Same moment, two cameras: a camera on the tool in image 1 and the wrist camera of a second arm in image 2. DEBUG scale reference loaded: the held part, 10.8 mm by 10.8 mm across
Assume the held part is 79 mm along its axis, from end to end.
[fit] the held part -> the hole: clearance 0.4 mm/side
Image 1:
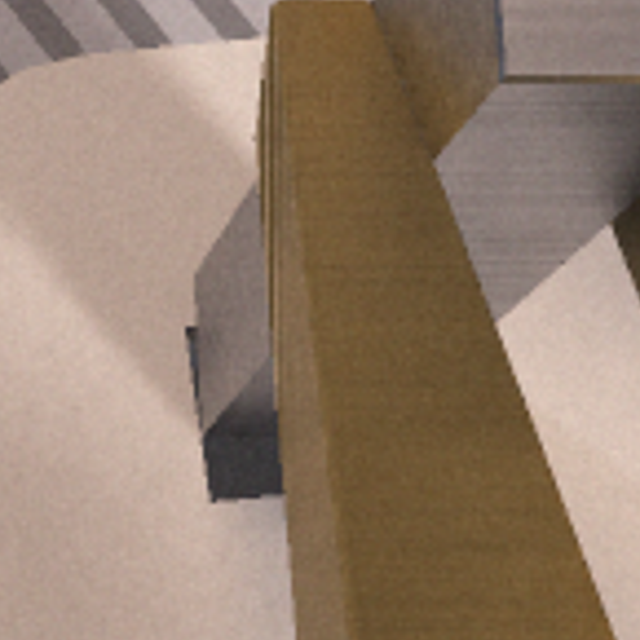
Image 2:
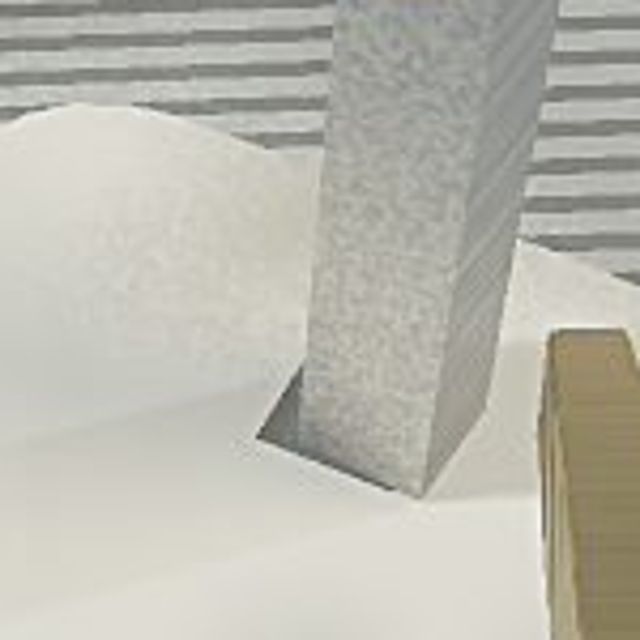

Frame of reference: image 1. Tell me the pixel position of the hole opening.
[286, 405]
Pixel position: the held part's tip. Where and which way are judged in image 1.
[279, 356]
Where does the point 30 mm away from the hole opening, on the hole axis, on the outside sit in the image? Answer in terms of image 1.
[383, 301]
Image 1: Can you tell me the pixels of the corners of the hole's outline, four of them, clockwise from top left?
[184, 326], [361, 309], [389, 485], [210, 502]
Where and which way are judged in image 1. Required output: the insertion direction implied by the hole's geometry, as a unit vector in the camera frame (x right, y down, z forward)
[0.00, 0.27, 0.96]
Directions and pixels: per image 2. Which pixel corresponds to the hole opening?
[353, 413]
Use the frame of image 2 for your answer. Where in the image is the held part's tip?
[391, 427]
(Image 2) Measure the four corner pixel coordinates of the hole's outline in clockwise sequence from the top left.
[317, 338], [451, 389], [392, 492], [254, 438]
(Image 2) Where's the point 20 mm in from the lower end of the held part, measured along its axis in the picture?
[415, 250]
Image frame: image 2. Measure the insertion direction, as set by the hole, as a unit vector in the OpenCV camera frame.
[0.00, 0.62, 0.78]
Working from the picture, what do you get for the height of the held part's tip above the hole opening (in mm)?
0.1
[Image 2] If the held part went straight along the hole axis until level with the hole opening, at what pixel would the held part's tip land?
[391, 428]
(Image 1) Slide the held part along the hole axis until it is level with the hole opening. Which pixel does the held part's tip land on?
[279, 356]
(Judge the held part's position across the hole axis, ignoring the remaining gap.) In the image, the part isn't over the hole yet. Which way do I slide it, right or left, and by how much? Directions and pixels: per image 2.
Left, 3.1 mm
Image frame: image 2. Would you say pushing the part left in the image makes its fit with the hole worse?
No
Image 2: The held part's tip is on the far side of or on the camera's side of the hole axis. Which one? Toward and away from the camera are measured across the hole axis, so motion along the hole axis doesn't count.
Camera's side
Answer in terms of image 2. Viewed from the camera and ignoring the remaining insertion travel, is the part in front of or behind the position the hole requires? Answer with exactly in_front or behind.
in_front
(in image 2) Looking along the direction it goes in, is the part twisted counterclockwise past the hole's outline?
No.
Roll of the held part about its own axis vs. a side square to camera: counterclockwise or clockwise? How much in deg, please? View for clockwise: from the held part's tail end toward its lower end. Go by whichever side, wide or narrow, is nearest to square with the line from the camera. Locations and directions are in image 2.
23.0° clockwise
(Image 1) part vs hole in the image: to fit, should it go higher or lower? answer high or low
low
